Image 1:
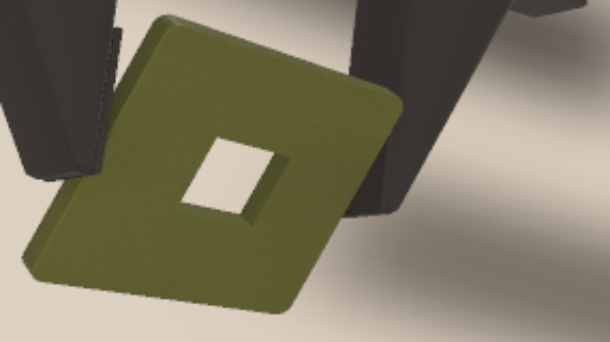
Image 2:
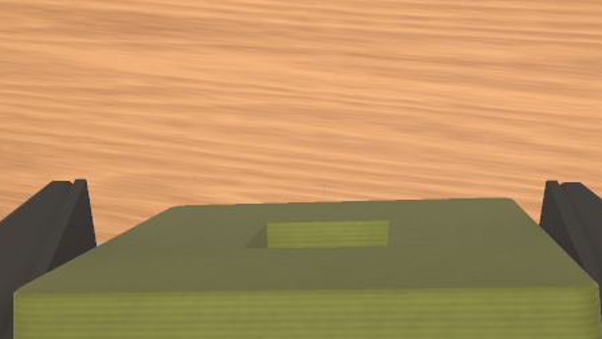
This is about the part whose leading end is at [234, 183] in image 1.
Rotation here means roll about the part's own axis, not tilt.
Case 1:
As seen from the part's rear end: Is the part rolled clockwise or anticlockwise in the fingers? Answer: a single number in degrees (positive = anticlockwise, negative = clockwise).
+6
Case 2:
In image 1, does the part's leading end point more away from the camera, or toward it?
toward
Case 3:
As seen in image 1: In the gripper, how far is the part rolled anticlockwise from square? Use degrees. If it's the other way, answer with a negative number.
-6
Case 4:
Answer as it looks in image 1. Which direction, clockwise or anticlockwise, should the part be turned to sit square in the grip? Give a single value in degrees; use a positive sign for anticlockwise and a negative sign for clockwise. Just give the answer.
+6
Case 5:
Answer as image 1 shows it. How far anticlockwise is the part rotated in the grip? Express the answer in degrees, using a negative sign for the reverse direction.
-6
